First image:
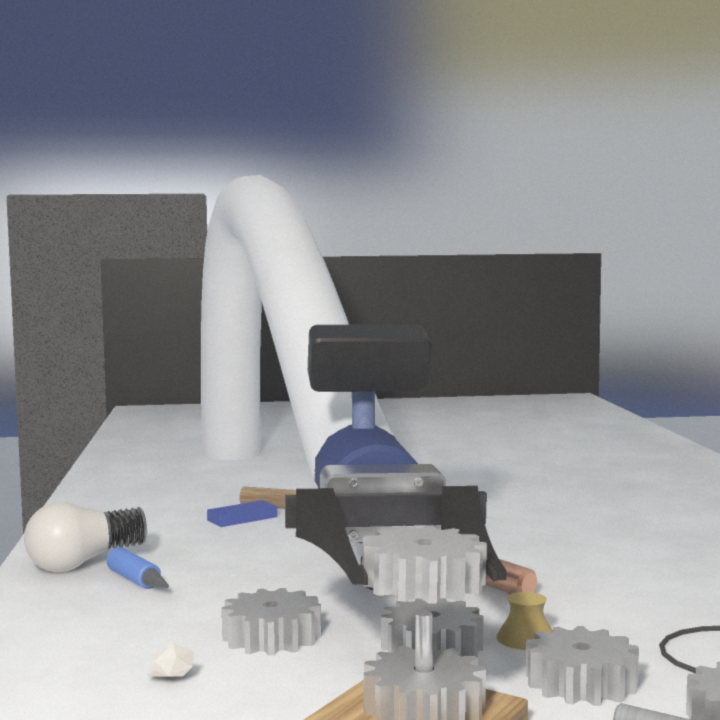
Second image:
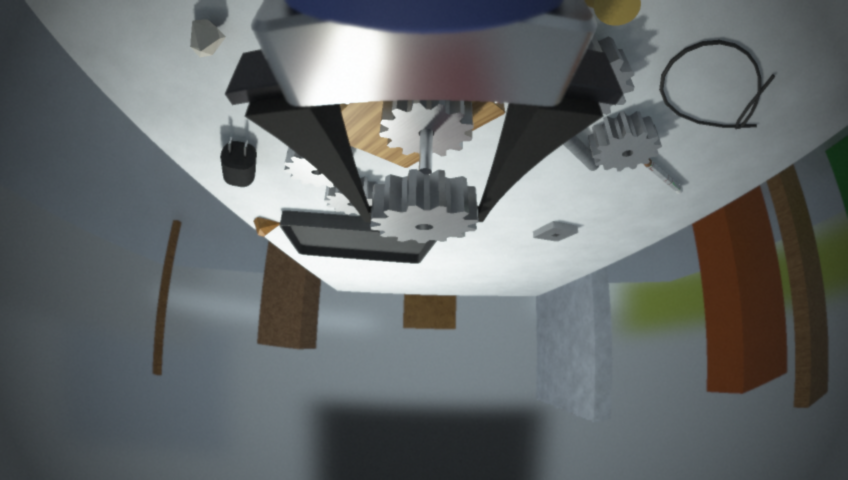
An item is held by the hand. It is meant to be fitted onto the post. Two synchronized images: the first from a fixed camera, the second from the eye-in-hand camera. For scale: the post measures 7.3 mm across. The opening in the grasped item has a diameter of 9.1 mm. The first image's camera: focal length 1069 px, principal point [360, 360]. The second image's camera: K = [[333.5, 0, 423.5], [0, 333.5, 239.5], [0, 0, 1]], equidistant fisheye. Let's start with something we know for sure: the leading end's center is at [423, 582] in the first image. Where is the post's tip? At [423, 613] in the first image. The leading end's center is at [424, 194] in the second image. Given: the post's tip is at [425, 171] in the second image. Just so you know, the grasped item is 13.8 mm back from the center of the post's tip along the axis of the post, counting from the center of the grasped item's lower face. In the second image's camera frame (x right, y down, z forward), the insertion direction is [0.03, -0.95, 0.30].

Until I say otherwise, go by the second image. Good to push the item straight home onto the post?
Yes. It's lined up and straight, so guide it straight on.
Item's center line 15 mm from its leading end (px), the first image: [423, 548]
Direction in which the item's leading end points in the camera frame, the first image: [-0.02, 0.99, 0.12]
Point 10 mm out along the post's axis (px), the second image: [424, 188]
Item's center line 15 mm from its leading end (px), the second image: [424, 221]
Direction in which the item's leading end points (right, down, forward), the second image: [0.00, -0.95, 0.30]
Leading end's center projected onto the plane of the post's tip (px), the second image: [424, 171]
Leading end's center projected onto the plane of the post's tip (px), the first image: [423, 612]
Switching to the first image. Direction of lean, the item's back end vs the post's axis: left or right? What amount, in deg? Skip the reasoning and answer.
Right, 1°
